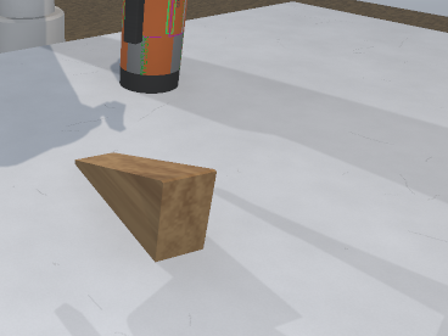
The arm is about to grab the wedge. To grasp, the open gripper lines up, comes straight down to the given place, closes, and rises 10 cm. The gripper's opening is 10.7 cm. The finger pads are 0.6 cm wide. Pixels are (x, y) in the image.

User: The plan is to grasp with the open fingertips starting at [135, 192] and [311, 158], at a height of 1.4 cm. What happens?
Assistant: A finger hits the wedge on the way in.
